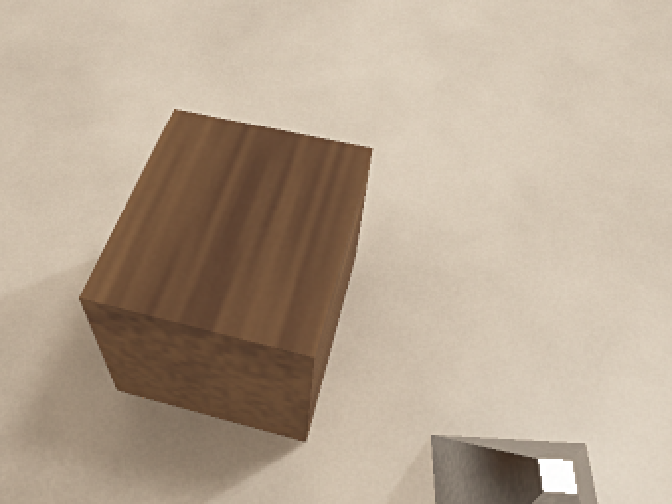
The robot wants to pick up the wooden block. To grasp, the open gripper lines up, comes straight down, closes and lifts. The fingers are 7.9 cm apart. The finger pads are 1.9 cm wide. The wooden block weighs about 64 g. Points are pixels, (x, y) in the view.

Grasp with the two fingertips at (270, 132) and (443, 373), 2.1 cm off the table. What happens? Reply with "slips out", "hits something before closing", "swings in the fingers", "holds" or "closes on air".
slips out
